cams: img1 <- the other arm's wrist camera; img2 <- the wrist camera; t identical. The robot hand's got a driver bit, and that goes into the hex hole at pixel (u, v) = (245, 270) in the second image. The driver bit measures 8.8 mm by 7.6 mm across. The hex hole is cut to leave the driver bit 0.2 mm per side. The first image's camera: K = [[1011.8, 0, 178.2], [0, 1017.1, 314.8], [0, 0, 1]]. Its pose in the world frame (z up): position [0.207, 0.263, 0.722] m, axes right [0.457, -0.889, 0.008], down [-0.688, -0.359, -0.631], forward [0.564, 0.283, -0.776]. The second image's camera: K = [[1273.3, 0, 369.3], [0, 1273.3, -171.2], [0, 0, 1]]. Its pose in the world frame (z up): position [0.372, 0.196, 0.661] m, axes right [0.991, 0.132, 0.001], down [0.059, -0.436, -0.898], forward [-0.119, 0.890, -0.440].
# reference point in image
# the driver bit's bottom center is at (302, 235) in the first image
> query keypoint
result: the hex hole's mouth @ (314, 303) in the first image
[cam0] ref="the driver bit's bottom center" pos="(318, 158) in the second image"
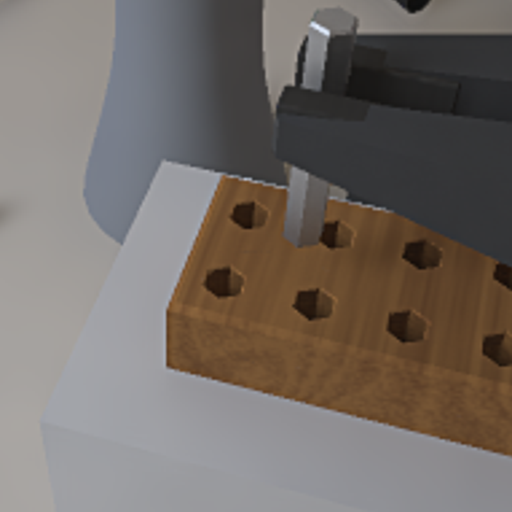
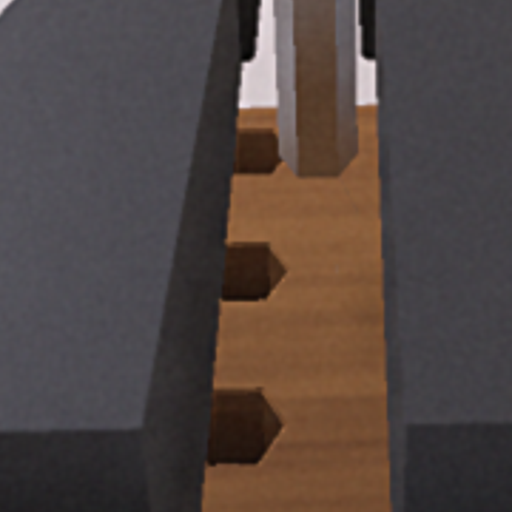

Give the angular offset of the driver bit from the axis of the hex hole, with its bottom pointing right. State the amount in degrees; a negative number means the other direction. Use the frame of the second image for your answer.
0
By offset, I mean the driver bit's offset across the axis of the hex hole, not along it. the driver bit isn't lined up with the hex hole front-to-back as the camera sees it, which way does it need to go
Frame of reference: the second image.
forward, toward the camera
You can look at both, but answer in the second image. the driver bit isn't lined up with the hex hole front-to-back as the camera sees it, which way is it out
back, away from the camera
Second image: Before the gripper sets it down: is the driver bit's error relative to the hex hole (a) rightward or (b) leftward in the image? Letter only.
a
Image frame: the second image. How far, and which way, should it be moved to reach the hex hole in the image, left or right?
8.6 mm left
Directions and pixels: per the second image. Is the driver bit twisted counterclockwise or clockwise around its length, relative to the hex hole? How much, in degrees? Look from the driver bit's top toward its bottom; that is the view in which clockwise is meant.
clockwise, 1°
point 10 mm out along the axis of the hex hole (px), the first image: (320, 272)
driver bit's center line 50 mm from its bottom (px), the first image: (332, 35)
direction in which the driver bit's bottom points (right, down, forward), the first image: [-0.01, 0.63, 0.78]
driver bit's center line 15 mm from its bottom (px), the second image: (316, 48)
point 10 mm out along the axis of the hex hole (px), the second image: (241, 201)
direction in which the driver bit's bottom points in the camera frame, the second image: [0.00, 0.90, 0.44]
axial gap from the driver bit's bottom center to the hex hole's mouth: 10.9 mm
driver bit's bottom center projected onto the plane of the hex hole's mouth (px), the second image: (320, 231)
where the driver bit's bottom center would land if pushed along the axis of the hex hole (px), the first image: (297, 269)
